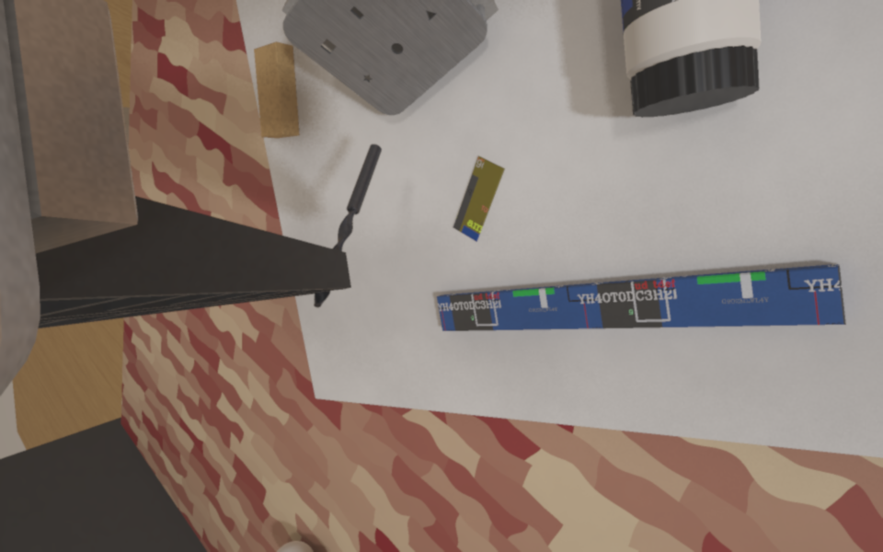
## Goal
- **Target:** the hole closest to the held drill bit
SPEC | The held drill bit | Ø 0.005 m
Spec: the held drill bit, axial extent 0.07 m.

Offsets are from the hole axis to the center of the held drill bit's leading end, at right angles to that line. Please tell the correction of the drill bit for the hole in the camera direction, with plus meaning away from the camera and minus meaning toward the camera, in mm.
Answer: -2 mm
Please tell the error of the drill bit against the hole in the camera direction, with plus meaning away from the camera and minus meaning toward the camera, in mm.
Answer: +2 mm
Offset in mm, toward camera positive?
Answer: -2 mm
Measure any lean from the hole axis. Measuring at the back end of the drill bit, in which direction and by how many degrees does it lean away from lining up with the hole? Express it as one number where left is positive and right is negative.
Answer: +7.6°
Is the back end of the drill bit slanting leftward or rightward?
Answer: It slants leftward.
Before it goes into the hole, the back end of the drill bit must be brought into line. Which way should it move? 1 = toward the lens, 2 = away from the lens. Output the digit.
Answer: 1
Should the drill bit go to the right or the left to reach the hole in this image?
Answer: The right
